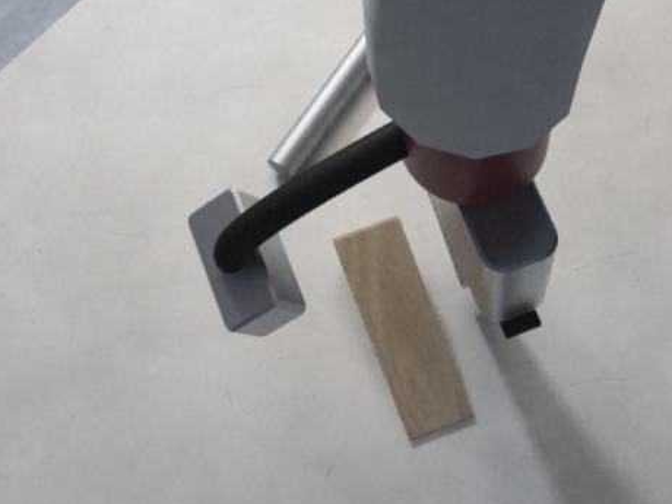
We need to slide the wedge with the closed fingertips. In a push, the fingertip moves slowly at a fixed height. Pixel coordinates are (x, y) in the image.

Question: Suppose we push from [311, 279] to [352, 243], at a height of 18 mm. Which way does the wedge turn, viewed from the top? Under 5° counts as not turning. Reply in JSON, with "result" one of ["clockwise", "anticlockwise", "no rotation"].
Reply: {"result": "clockwise"}
